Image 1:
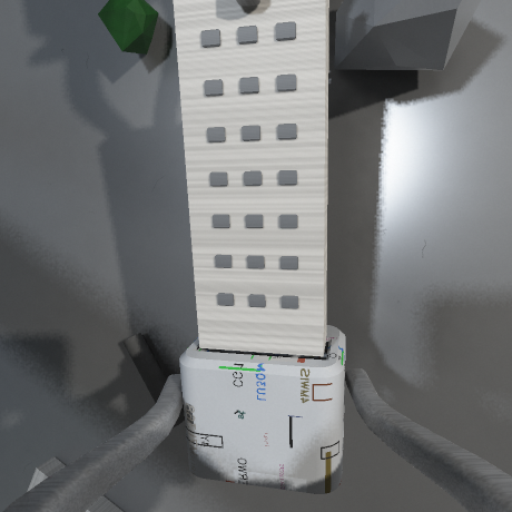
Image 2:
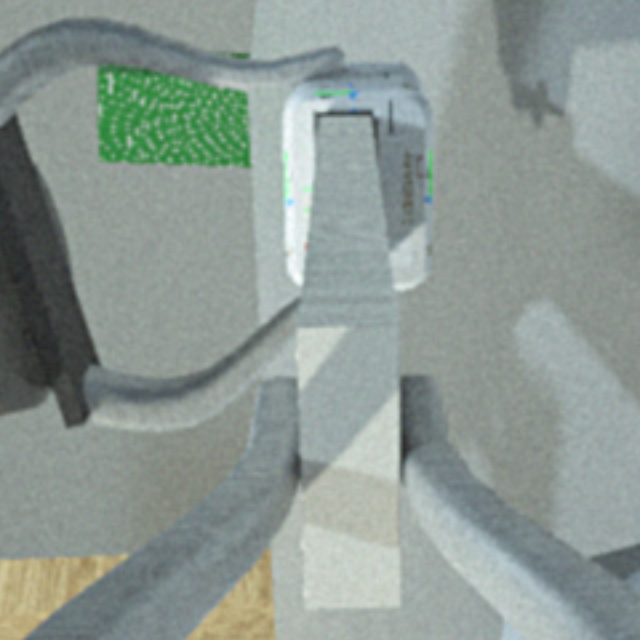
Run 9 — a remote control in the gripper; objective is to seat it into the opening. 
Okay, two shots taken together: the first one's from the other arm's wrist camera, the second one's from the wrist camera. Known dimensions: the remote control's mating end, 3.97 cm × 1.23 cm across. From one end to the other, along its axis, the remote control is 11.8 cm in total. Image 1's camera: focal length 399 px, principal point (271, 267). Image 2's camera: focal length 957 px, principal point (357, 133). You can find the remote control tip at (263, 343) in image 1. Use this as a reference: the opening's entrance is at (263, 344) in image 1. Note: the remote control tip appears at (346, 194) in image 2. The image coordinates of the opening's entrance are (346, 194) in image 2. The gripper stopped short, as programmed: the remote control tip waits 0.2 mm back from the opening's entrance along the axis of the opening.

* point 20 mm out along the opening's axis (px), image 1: (261, 285)
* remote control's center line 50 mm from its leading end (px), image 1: (258, 188)
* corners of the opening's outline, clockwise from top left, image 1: (211, 332), (328, 339), (325, 358), (196, 349)
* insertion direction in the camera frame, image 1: [0.03, 0.97, 0.25]
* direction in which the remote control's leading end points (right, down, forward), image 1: [0.03, 0.97, 0.25]
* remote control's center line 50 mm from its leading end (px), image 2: (347, 270)
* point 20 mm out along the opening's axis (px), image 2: (346, 220)
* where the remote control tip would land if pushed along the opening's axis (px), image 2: (346, 194)
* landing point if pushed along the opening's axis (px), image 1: (263, 344)
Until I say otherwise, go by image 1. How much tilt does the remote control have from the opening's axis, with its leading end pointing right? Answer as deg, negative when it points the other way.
0
